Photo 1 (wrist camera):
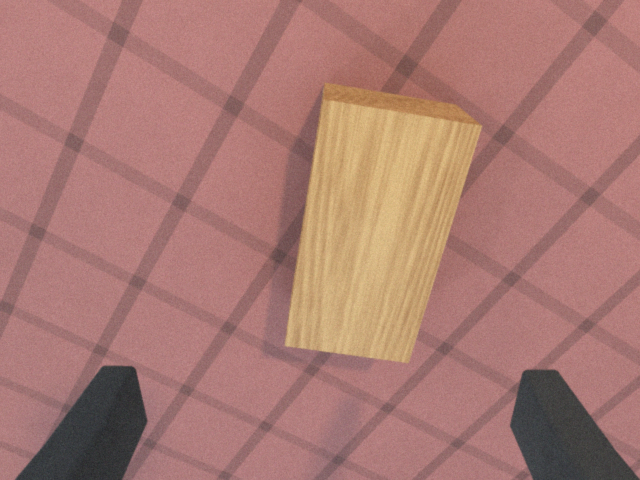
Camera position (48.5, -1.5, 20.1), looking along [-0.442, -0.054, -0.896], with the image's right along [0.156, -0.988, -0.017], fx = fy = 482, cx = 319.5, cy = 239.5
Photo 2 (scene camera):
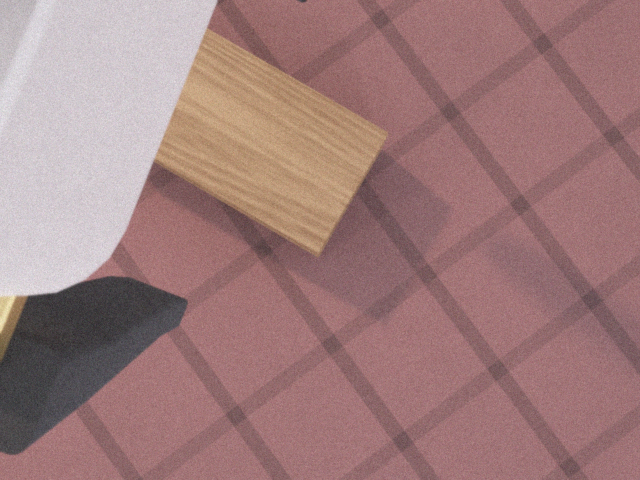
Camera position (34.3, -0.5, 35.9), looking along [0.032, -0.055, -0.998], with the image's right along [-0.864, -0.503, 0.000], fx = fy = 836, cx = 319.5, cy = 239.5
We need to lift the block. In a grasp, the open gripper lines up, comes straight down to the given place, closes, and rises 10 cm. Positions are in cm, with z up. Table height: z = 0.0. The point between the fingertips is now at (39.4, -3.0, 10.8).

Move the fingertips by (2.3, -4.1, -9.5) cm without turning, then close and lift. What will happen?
A finger hits the block on the way in.

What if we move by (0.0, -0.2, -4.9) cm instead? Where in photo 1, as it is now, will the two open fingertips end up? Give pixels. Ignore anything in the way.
(196, 294) and (473, 296)

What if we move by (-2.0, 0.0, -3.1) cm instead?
(174, 373) and (463, 376)

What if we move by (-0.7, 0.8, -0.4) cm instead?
(118, 401) and (474, 405)
